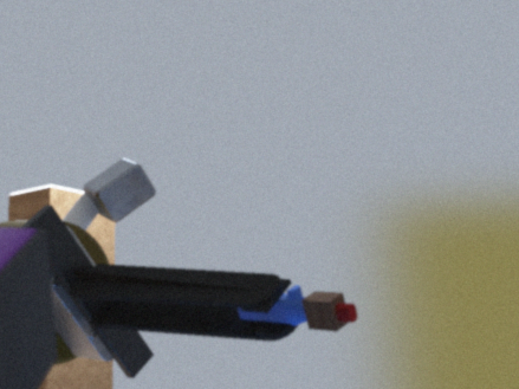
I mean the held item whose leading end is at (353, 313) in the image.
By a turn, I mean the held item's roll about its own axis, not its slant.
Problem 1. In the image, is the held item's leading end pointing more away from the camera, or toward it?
toward
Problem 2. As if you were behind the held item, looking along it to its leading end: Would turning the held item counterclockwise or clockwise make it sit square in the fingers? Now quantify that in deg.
clockwise, 18 degrees
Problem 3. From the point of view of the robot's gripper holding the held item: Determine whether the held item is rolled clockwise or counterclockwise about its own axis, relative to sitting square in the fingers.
counterclockwise
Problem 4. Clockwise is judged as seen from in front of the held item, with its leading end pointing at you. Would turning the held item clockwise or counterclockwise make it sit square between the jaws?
counterclockwise
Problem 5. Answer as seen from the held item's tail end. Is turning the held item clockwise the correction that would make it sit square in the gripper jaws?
yes
